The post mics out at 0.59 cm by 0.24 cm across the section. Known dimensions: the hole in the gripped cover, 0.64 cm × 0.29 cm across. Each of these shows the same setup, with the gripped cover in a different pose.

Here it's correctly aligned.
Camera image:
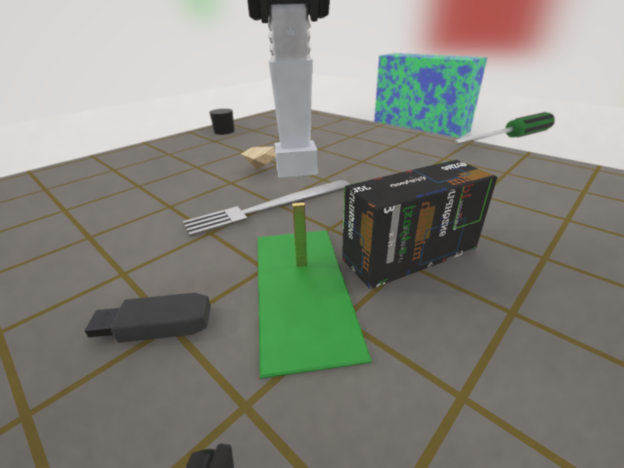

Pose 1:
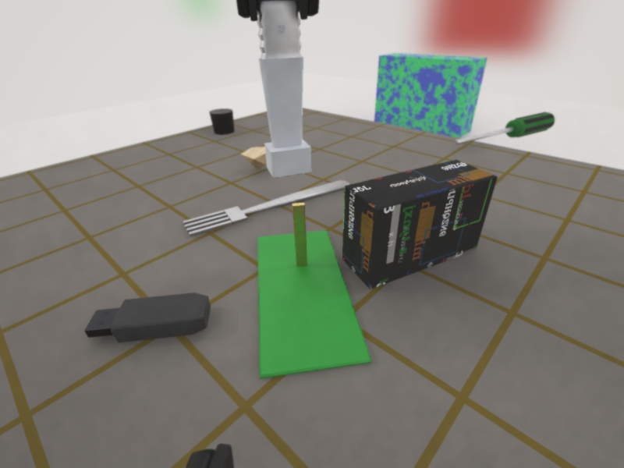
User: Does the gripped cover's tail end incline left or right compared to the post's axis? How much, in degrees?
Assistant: 0°
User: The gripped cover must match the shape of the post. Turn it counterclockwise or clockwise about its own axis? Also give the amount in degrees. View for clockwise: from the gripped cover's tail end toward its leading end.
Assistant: 10° clockwise
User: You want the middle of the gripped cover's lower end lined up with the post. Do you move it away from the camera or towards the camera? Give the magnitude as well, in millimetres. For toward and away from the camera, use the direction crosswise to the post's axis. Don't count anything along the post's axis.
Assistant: 1 mm away
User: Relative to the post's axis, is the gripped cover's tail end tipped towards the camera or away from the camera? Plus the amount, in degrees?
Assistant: 2° away

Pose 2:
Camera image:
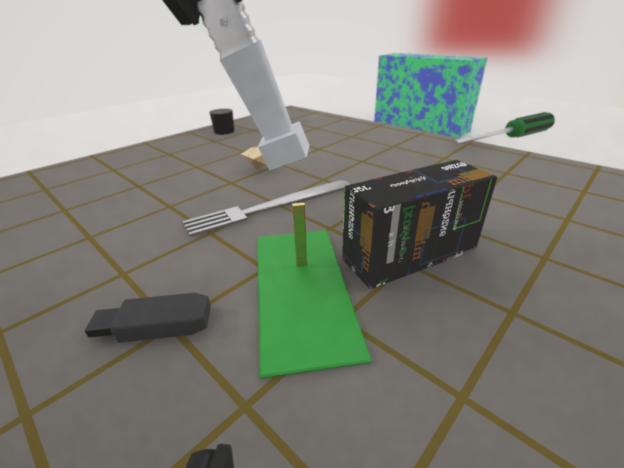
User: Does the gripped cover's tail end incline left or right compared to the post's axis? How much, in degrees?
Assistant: 21° left
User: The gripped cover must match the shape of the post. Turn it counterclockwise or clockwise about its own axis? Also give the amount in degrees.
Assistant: 13° counterclockwise
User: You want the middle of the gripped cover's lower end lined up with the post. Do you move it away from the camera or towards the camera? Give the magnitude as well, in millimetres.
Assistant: 3 mm away
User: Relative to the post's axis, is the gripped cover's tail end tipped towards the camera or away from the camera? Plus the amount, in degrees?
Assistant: 1° towards

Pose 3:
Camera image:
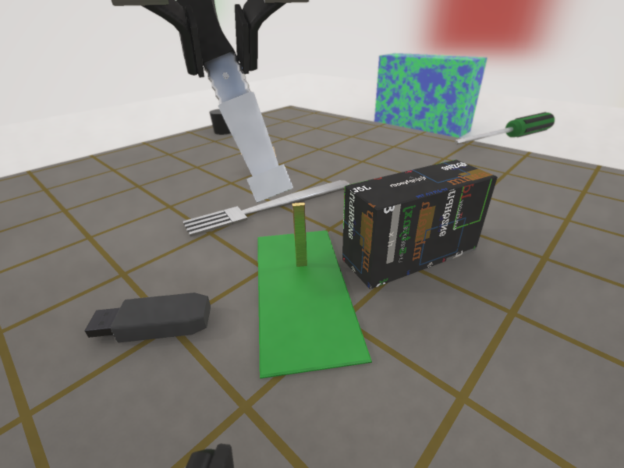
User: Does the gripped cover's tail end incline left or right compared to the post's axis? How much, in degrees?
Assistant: 18° left
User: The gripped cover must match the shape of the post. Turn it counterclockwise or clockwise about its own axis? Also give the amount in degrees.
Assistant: 0°
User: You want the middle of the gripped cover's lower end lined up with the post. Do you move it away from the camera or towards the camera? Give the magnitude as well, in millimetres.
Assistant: 3 mm away
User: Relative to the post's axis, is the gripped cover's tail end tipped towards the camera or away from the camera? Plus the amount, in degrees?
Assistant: 24° away
